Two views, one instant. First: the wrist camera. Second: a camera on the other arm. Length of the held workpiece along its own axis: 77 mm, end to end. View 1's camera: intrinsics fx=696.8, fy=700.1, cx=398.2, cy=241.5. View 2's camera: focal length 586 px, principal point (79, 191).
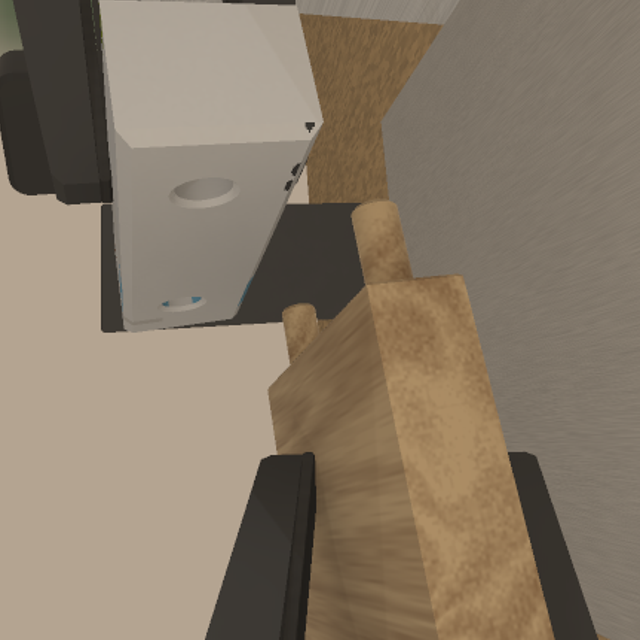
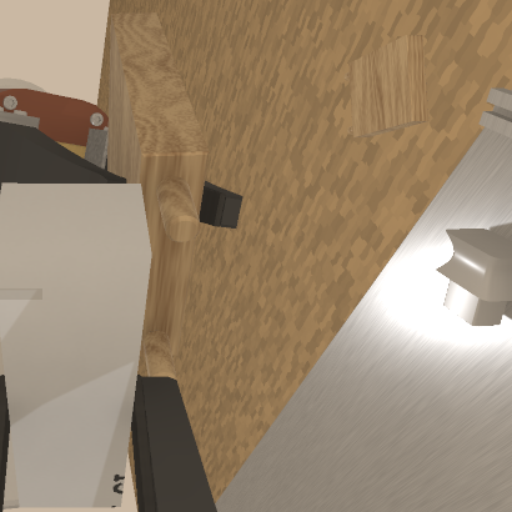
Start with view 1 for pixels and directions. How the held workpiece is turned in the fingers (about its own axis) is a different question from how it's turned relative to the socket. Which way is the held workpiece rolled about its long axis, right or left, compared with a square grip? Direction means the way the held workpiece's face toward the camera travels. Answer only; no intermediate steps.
right
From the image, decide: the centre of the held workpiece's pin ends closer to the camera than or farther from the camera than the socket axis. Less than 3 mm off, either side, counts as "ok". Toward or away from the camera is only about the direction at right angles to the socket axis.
farther
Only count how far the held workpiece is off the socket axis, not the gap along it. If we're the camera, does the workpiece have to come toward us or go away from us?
toward us
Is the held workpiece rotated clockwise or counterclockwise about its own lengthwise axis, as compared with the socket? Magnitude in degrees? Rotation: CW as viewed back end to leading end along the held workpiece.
1.1 deg clockwise
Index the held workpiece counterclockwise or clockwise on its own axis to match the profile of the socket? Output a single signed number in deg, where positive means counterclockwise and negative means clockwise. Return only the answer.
1.1
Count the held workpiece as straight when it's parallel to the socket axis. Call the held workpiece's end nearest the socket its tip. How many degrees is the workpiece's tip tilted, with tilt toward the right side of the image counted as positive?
1.5°
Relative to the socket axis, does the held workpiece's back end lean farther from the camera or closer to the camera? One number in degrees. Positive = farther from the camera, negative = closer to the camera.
-0.6
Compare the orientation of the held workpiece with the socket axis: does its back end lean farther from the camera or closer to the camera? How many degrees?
0.6 deg closer
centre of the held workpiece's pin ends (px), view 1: (329, 265)
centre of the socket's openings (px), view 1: (191, 259)
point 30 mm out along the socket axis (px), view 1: (225, 482)
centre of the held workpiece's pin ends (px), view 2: (172, 316)
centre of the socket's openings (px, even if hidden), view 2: (65, 334)
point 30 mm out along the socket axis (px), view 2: (66, 226)
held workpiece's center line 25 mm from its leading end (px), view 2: (153, 227)
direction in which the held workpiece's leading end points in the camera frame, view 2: [0.04, 0.61, -0.79]
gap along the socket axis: 3 mm
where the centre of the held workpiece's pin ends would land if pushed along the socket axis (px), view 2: (174, 327)
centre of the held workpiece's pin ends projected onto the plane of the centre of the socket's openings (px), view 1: (325, 249)
